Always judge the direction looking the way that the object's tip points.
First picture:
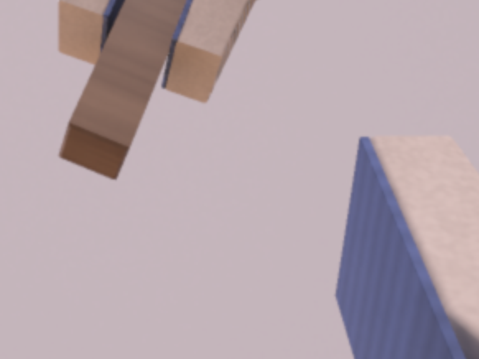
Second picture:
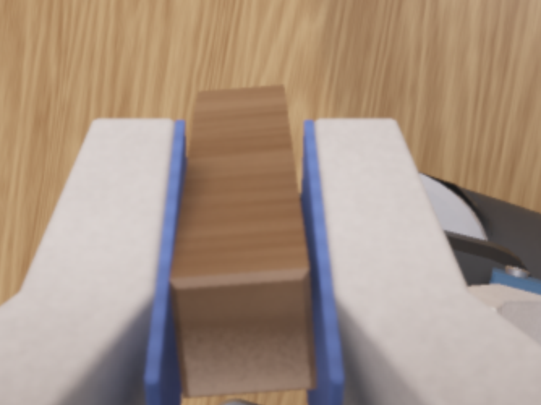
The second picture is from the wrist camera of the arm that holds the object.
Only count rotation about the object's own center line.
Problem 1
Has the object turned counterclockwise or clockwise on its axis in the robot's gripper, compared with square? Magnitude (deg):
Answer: 5° counterclockwise
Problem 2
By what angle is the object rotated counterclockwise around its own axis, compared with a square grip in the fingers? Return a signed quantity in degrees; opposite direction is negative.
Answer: 5
